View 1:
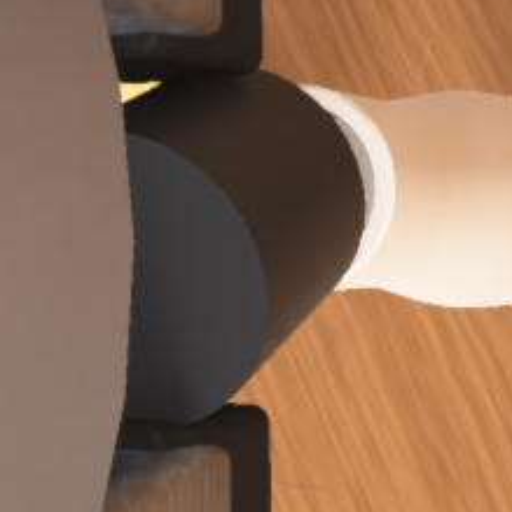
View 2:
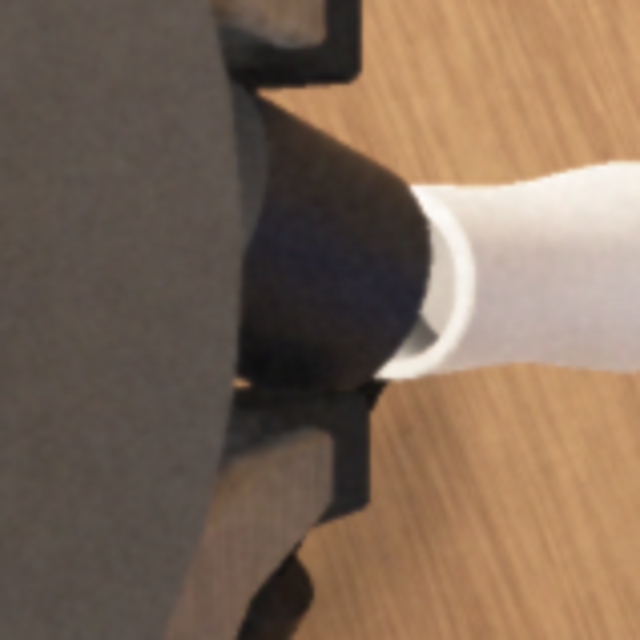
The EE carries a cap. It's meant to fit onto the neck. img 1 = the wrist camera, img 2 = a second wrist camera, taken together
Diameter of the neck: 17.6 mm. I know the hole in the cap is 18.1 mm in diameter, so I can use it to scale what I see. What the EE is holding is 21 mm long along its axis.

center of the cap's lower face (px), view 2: [330, 278]

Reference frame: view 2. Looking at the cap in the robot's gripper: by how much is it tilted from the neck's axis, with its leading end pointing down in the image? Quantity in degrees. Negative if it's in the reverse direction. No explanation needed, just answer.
18

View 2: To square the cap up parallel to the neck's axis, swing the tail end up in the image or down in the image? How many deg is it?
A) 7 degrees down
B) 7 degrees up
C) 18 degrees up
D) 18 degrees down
D

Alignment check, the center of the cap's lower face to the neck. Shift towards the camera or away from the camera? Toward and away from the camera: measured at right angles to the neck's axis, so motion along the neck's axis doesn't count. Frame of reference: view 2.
away
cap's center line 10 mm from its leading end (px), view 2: [253, 243]
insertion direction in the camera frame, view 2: [0.61, 0.02, 0.79]
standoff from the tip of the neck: 10 mm
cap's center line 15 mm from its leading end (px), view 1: [156, 256]
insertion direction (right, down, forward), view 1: [0.43, 0.03, 0.90]
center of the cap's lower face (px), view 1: [238, 194]
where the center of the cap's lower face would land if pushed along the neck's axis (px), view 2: [395, 274]
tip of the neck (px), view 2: [389, 281]
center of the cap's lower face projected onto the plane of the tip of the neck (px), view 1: [287, 196]
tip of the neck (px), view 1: [293, 188]
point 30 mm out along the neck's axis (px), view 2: [152, 296]

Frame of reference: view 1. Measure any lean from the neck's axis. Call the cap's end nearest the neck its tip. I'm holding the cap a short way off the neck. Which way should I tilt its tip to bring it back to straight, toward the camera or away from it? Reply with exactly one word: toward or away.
toward

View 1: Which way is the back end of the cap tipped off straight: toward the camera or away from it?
The back end is tipped toward the camera.

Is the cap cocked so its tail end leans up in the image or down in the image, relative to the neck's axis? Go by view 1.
down

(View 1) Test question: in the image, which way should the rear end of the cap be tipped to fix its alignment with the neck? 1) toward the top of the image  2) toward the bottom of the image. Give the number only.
1
